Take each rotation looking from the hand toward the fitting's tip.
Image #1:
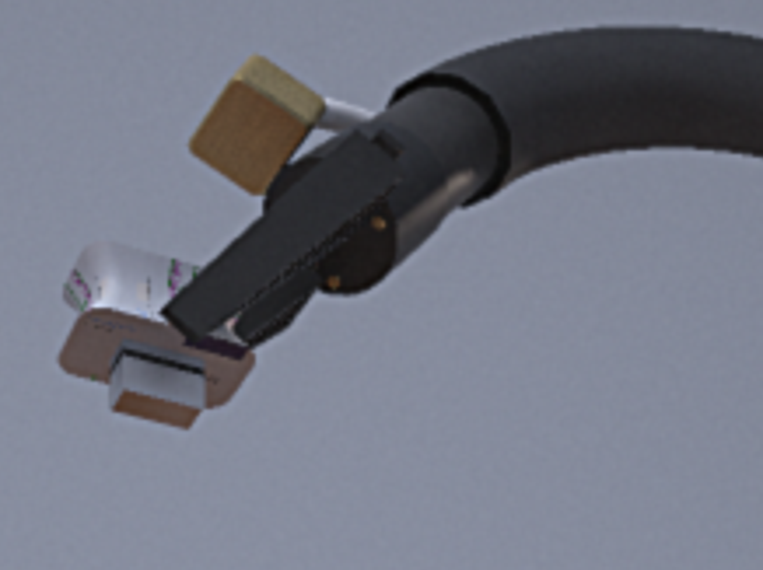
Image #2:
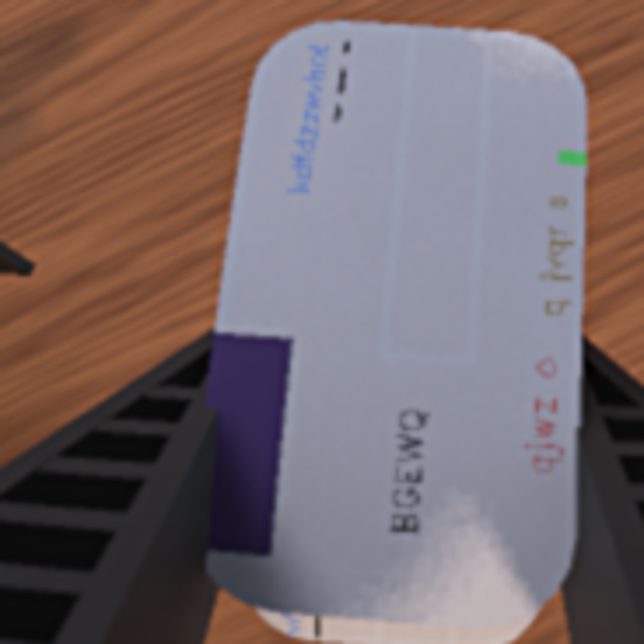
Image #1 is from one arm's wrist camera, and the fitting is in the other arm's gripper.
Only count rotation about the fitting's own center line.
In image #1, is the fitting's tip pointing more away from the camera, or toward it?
Toward
